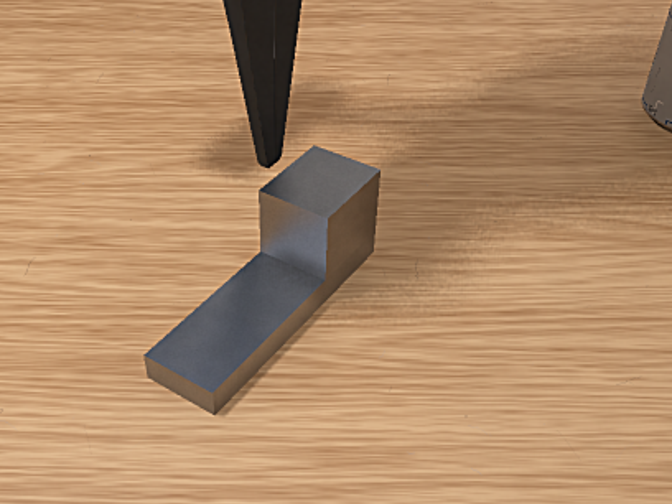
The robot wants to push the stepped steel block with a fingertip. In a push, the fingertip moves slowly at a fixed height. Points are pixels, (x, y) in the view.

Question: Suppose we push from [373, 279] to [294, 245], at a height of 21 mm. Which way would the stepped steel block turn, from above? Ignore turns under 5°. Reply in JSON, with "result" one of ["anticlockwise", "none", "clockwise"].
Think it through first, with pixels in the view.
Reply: In the view, it goes mostly left.
The center of mass is at [293, 257]. Projected to the push's height, it's at [293, 244].
The push's line passes through the center of mass.
Pushing left, through the center of mass, slides it with almost no turn.
Answer: {"result": "none"}
